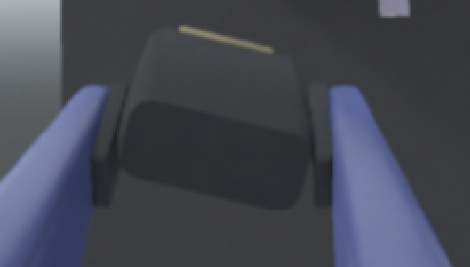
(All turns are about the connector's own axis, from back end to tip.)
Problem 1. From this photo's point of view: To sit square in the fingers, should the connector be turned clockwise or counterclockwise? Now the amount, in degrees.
14° counterclockwise

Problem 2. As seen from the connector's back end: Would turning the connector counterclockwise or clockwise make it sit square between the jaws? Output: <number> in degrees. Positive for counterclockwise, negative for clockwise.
14

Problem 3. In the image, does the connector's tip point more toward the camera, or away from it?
Away

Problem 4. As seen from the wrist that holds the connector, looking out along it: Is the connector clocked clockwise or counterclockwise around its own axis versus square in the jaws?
Clockwise
